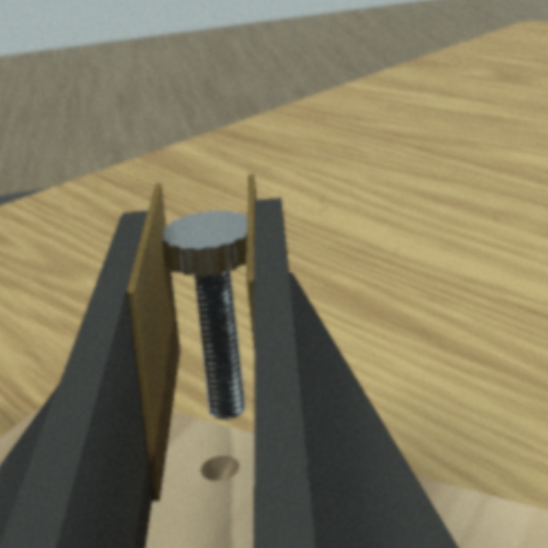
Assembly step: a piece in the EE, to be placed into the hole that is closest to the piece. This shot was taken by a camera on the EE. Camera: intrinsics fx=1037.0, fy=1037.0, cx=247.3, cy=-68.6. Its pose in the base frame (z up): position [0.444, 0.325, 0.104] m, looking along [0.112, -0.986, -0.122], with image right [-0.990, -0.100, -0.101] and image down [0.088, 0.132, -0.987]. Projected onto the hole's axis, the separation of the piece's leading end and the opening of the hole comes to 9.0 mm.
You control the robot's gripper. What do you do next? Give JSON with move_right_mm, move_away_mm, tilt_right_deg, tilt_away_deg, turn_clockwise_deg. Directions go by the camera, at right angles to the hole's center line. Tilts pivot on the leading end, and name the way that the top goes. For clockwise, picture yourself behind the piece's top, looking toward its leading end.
{"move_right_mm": -1.8, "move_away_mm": 1.6, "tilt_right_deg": 0, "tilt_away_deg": 0, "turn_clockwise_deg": 0}
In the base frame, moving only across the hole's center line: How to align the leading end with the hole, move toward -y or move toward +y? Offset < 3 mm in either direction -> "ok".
ok
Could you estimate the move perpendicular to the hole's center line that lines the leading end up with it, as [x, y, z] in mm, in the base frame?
[2.1, -1.3, 0.0]
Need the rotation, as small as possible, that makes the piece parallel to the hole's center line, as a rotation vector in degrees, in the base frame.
[0, 0, 0]
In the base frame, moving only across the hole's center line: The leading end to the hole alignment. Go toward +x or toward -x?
+x
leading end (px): [227, 410]
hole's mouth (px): [220, 468]
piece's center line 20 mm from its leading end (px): [211, 264]
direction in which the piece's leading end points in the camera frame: [0.10, 0.99, 0.12]
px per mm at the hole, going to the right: 7.5
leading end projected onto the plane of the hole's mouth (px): [234, 473]
